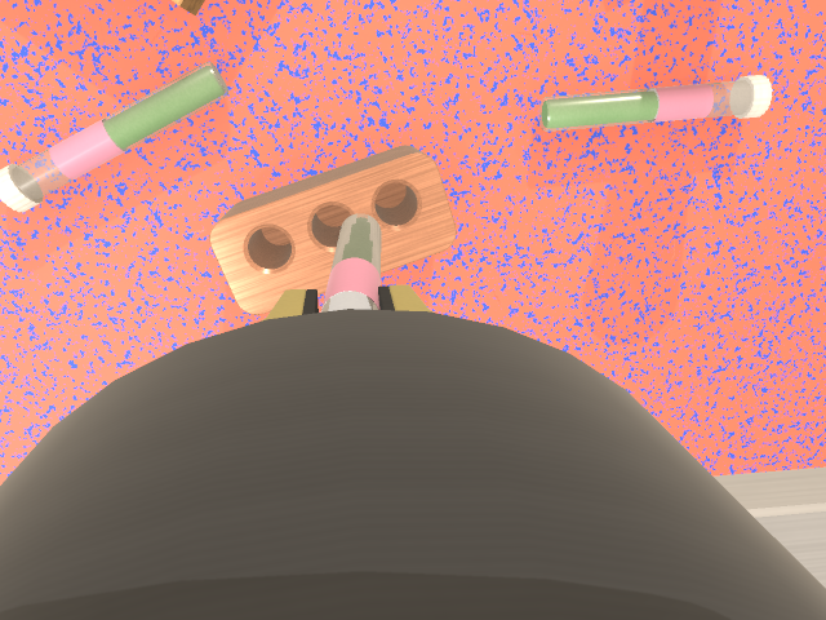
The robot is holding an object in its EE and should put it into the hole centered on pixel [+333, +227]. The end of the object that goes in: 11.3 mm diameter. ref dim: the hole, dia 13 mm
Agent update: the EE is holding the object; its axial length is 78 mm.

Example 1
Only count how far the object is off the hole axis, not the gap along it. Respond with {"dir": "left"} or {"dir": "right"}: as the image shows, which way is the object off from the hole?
{"dir": "right"}
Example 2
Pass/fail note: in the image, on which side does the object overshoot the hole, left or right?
Right
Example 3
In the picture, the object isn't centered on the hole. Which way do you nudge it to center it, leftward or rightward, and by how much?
Leftward, 7.9 mm
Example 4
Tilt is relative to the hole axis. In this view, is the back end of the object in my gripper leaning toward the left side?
Yes
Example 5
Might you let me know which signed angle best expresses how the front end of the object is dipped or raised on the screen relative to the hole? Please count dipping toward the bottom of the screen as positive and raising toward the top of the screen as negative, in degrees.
-5°
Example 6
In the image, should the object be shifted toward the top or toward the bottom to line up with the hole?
Toward the bottom
